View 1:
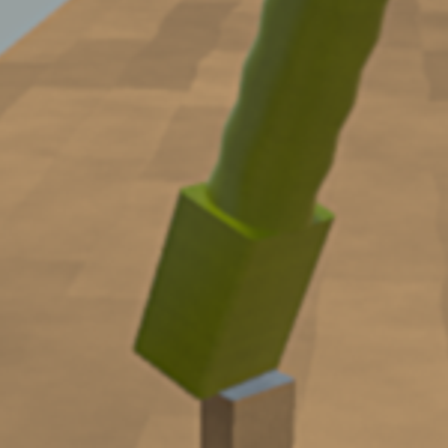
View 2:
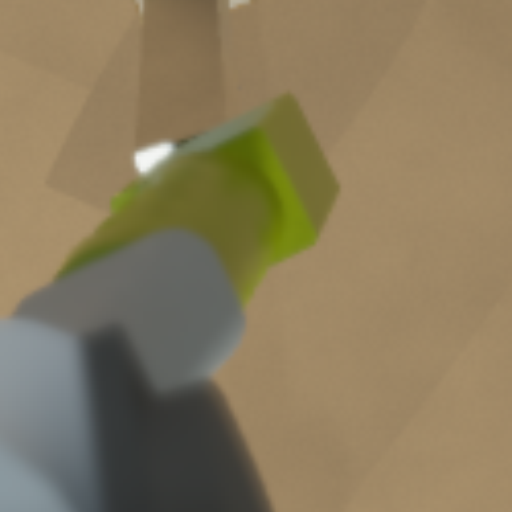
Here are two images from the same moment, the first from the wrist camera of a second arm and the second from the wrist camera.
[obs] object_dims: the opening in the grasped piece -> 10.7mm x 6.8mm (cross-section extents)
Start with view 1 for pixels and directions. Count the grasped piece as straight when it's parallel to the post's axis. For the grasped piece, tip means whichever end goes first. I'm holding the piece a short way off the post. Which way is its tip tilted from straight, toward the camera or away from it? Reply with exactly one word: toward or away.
away

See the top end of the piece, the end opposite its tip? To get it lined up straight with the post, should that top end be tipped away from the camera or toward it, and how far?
Away from the camera, 9 degrees.

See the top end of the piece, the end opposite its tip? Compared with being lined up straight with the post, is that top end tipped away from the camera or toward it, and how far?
Toward the camera, 9 degrees.

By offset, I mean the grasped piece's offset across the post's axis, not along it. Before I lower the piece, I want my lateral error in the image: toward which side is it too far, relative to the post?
The left.

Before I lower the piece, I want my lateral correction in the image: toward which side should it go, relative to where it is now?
The right.

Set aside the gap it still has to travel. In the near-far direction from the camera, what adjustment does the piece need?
Move it farther from the camera.

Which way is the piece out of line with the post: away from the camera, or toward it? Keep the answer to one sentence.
It is out of line toward the camera.

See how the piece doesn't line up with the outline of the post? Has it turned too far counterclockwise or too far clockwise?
counterclockwise

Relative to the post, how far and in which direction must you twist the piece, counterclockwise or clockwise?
Twist it 9° clockwise.

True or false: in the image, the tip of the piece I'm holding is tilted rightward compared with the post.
False

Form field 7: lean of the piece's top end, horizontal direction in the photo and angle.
Right, 16°
